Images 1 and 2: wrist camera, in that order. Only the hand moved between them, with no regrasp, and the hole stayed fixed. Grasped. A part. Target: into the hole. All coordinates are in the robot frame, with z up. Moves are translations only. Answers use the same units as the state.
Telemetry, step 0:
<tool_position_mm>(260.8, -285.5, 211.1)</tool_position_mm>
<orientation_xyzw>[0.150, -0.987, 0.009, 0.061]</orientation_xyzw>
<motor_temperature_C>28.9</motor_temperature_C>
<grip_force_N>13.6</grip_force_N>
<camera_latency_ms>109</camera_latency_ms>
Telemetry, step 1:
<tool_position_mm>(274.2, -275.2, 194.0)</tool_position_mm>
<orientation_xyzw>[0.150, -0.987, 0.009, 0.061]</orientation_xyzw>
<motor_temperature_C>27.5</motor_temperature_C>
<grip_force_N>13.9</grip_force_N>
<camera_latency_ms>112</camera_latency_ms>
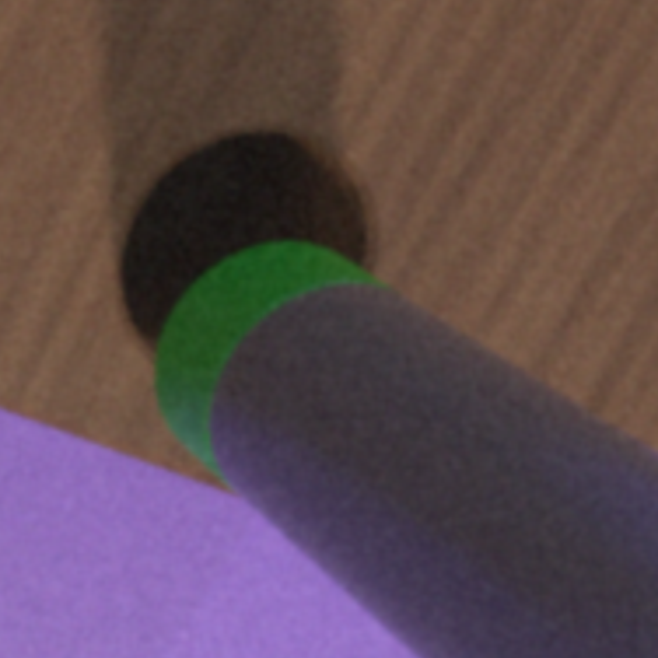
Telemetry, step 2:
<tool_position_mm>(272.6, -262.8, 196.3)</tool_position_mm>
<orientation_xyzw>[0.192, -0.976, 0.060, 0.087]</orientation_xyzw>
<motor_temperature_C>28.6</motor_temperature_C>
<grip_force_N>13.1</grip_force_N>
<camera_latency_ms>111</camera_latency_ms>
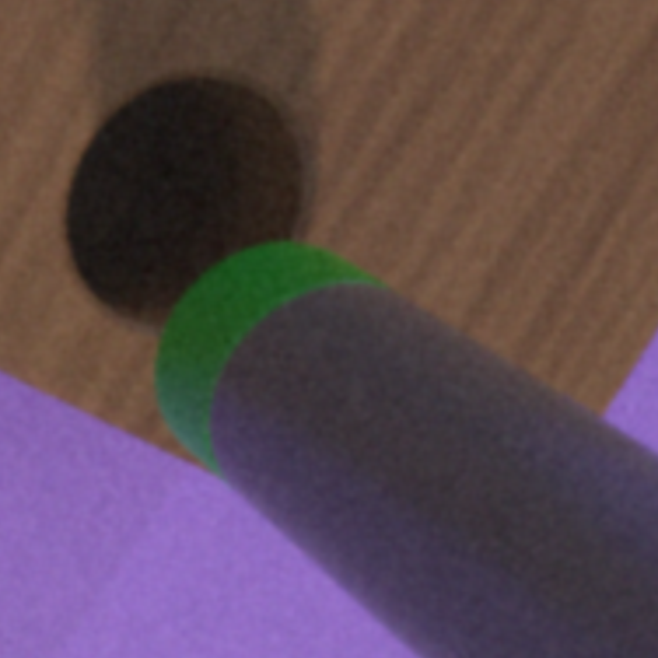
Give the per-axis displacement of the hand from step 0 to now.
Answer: (11.8, 22.7, -14.8)
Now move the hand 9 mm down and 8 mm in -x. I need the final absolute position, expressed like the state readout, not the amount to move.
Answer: (264.6, -262.8, 187.3)
